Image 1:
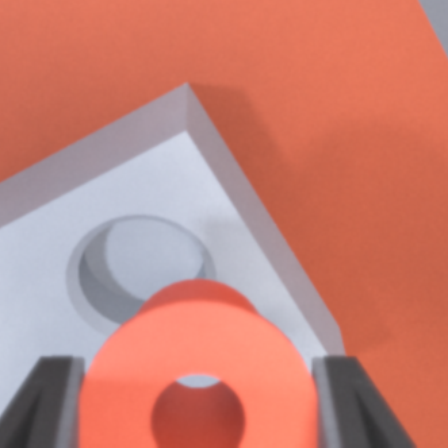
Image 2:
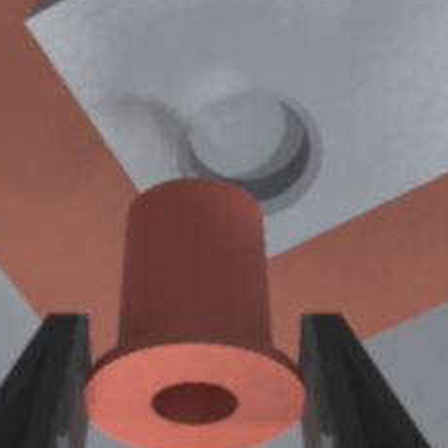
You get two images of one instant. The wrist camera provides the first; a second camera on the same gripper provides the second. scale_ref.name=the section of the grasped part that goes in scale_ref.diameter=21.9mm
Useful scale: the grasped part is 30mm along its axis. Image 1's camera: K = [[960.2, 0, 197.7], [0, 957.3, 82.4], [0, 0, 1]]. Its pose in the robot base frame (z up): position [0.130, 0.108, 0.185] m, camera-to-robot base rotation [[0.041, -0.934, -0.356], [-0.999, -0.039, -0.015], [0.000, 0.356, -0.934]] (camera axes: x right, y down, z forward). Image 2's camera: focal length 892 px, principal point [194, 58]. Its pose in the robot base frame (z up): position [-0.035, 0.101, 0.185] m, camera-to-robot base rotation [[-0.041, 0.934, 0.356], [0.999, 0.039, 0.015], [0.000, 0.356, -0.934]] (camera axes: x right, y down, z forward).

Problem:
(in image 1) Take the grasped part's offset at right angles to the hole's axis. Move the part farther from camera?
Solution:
Yes

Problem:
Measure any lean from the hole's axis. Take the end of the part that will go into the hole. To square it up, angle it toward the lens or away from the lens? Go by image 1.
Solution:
Toward the lens

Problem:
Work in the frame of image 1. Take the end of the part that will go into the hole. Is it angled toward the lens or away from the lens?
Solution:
Away from the lens

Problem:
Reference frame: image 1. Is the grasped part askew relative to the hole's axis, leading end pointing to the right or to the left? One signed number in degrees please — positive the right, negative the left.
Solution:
1

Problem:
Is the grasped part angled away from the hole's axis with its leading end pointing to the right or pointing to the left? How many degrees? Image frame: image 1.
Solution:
right, 1 degree
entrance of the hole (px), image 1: [141, 281]
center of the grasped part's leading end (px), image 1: [198, 349]
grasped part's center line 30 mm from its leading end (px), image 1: [198, 421]
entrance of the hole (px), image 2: [249, 154]
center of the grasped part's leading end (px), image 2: [194, 222]
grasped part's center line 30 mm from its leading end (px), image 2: [194, 401]
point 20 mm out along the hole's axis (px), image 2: [257, 212]
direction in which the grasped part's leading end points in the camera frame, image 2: [0.00, -0.66, 0.75]
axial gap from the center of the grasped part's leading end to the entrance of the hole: 21.1 mm
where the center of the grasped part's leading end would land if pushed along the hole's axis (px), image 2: [194, 161]
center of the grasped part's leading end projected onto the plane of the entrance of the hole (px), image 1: [198, 274]
